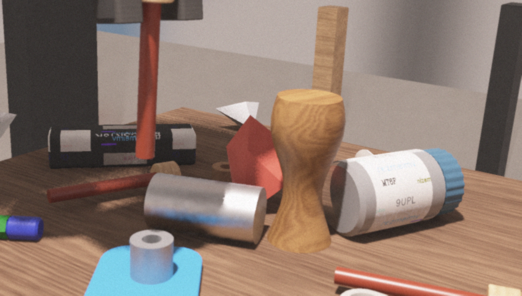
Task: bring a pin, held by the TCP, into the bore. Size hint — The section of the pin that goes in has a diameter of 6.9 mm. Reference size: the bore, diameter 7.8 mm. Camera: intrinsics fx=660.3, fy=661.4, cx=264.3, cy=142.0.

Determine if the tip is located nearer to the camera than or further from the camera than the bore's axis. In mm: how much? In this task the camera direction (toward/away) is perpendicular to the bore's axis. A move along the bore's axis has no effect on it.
nearer, 1.3 mm

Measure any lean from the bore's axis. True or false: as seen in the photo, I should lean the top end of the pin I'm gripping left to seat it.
True
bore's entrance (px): (151, 239)
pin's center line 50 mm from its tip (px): (150, 20)
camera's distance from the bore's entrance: 26.3 cm
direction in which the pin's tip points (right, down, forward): [-0.09, 0.95, 0.30]
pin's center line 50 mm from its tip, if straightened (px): (145, 19)
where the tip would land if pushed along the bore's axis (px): (144, 240)
